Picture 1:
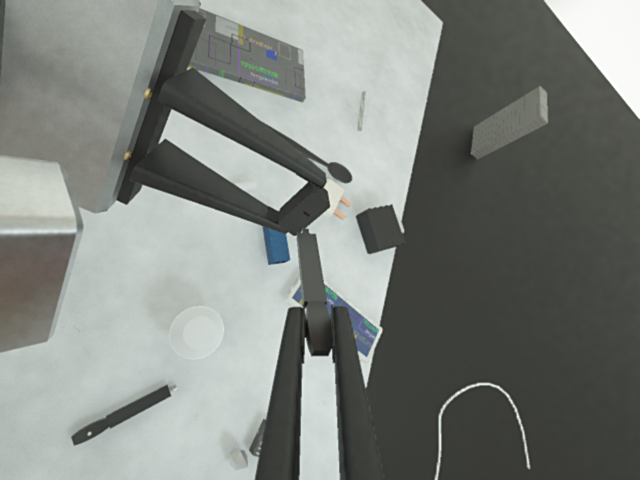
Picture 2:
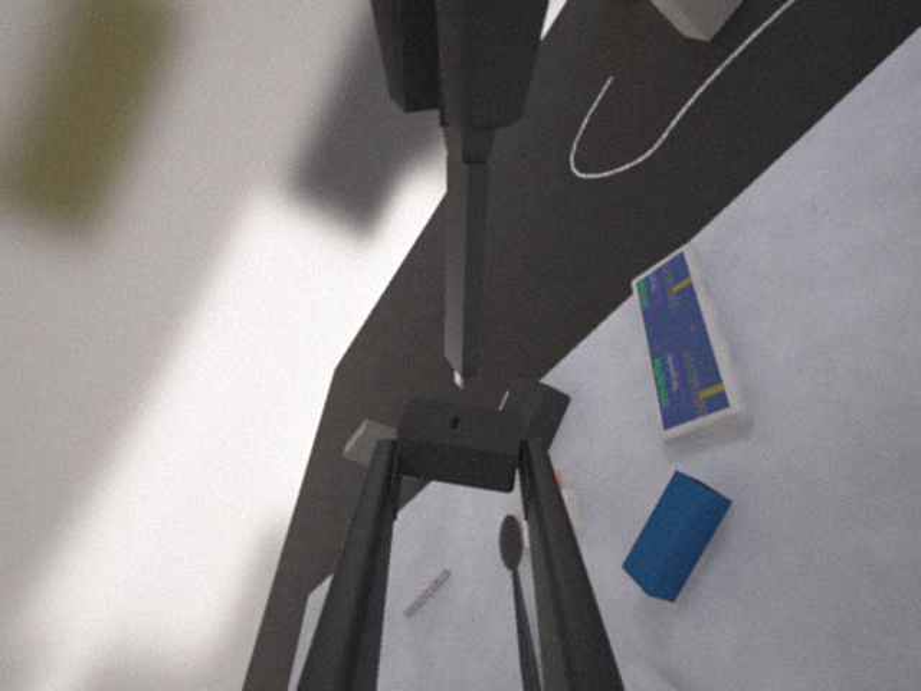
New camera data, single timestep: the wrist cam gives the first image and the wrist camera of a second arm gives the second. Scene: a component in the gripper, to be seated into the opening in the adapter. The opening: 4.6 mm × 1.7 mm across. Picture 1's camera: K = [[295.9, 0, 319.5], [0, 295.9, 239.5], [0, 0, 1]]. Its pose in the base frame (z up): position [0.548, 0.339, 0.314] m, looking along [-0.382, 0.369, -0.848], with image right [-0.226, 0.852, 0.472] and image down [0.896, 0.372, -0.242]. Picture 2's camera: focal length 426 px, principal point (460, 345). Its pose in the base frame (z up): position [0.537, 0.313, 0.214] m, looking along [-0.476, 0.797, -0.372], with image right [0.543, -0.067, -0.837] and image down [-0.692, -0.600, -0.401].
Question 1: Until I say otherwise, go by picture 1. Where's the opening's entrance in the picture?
(306, 213)
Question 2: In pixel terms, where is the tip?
(305, 229)
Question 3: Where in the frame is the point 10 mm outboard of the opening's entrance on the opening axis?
(306, 223)
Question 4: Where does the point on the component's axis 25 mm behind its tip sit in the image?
(309, 261)
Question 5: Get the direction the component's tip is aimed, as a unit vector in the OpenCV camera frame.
[-0.12, -0.67, 0.74]
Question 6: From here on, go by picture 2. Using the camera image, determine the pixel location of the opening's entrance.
(454, 422)
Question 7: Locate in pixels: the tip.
(460, 384)
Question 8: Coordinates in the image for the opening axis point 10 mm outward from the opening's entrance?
(454, 394)
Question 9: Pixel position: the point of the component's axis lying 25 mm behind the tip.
(463, 290)
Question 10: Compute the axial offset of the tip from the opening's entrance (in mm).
13.7
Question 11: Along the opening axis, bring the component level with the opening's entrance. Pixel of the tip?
(459, 422)
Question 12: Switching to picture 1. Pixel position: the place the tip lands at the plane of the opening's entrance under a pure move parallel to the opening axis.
(304, 215)
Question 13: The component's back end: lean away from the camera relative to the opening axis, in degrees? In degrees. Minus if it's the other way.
4
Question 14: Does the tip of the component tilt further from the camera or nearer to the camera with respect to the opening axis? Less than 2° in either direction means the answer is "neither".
Nearer
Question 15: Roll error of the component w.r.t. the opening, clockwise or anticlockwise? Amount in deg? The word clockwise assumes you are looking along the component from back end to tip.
34° anticlockwise
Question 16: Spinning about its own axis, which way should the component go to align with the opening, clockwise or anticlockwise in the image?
It should go clockwise.
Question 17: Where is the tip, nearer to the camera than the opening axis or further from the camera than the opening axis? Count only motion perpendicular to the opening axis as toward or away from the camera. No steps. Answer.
Further
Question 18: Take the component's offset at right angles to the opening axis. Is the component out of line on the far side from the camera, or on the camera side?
On the far side from the camera, 1.0 mm.
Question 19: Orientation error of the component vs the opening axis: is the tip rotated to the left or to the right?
Left
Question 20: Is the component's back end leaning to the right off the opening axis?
Yes
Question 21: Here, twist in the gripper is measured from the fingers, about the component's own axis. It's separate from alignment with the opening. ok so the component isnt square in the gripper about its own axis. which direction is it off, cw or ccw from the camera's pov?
cw
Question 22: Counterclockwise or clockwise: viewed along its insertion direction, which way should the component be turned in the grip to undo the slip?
It should be turned counterclockwise in the grip.
